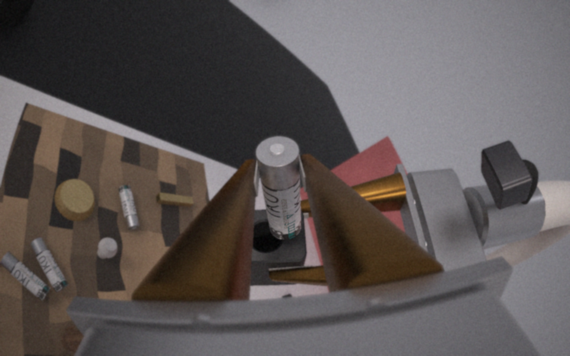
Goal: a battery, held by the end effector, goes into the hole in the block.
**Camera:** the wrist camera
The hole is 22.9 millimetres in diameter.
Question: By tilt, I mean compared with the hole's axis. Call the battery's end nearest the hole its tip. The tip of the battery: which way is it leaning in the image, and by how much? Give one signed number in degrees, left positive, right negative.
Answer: -4°
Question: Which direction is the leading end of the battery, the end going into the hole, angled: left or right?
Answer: right
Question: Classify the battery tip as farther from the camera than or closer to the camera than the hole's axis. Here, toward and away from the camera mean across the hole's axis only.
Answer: farther
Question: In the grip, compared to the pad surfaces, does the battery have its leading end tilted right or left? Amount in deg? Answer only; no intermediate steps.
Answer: 0°
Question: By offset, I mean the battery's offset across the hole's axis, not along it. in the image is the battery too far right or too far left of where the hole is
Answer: too far right
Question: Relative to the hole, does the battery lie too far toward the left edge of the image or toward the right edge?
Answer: It lies too far toward the right edge.
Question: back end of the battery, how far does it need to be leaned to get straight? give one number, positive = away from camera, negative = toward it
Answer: -6°
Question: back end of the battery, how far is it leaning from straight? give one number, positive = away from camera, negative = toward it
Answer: +6°
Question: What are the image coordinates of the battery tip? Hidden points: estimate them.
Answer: x=285, y=226
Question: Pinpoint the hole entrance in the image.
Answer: x=265, y=235
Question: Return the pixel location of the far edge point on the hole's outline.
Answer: x=265, y=220
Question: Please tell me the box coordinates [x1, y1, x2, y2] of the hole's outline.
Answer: [248, 220, 282, 251]
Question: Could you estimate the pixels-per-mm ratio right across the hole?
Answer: 1.5
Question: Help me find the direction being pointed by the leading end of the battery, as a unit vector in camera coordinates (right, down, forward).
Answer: [0.05, 0.65, 0.76]
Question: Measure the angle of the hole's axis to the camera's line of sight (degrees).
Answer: 24
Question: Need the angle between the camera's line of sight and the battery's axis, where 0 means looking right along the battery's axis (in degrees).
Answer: 31
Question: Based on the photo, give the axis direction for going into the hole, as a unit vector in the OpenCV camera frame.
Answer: [-0.03, 0.56, 0.83]
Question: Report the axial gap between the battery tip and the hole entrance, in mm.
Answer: 5
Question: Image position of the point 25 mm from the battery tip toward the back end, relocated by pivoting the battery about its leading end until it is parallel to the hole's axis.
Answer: x=286, y=208
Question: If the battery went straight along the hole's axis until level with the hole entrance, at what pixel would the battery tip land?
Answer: x=285, y=228
